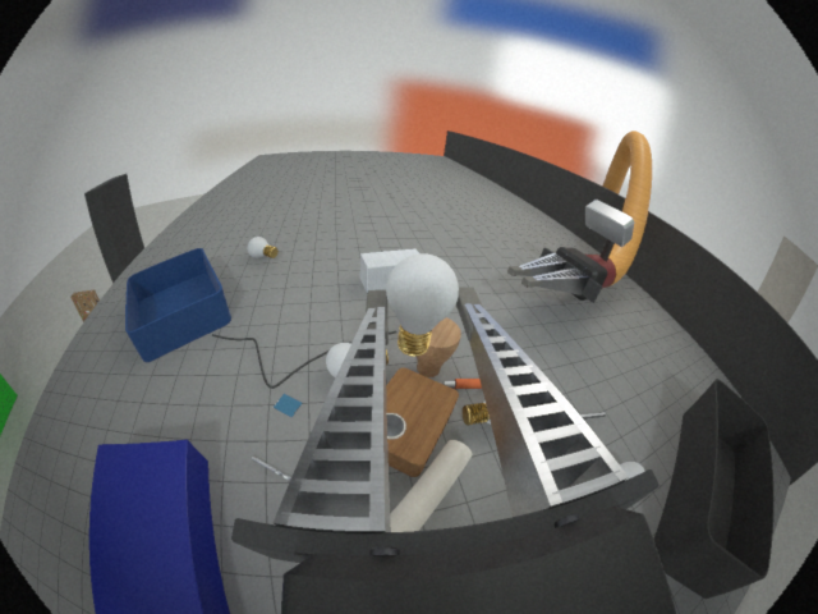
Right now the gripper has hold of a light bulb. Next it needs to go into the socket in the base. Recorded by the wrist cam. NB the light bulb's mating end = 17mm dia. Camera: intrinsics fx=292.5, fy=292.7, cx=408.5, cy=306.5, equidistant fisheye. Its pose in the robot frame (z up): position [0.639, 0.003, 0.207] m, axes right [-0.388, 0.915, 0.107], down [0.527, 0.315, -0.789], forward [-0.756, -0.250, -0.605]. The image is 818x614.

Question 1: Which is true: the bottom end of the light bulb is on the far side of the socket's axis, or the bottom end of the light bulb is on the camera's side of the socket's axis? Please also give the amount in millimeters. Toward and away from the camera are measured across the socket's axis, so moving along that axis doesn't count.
far side, 10 mm
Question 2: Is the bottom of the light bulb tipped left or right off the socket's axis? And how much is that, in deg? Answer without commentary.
0°
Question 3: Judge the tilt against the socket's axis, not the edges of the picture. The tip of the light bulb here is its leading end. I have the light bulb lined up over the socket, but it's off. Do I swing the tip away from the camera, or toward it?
Toward the camera.
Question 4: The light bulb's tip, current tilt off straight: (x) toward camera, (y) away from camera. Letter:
y
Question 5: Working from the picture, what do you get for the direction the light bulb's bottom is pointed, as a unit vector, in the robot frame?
[-0.03, -0.02, -1.00]
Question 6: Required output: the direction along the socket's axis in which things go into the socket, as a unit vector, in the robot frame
[0.00, 0.00, -1.00]
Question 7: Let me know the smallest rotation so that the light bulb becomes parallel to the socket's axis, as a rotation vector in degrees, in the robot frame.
[1, -2, 0]
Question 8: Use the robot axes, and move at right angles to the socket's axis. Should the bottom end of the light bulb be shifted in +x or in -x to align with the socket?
+x
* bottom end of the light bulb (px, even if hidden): [412, 345]
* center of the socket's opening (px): [390, 425]
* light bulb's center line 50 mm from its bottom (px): [426, 265]
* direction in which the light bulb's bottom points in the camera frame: [-0.11, 0.77, 0.63]
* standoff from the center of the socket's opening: 71 mm
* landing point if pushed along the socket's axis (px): [401, 414]
